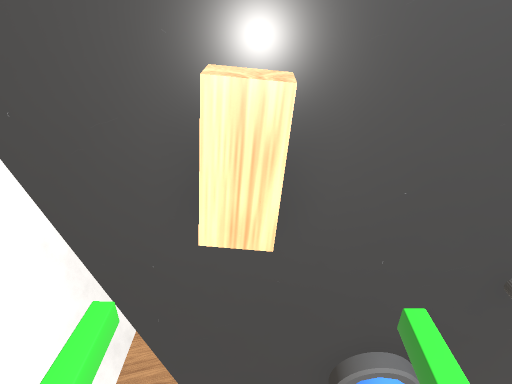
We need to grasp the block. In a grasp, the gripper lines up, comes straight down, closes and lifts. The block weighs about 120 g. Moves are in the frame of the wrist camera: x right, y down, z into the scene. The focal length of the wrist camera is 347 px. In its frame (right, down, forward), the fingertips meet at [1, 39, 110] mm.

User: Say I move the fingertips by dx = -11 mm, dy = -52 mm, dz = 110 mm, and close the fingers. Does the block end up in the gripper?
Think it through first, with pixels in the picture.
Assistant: Open fingertips: [168, 169] and [310, 172]
Their height above the table: 27 mm
Way in: clear.
The fingers overlap it by 5 mm from their tips.
Width at the pads: 52 mm
Once gripped, the pads press on it about 5° from head-on.
Weight: about 120 g
Center of mass: [242, 164], 0 mm horizontally from the middle of where it's gripped
The pads can hold that.
Answer: Yes.

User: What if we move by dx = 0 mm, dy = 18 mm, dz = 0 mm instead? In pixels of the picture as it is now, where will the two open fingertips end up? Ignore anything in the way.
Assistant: [117, 368] and [399, 375]

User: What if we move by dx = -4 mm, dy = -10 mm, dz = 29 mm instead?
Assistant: [136, 262] and [360, 267]
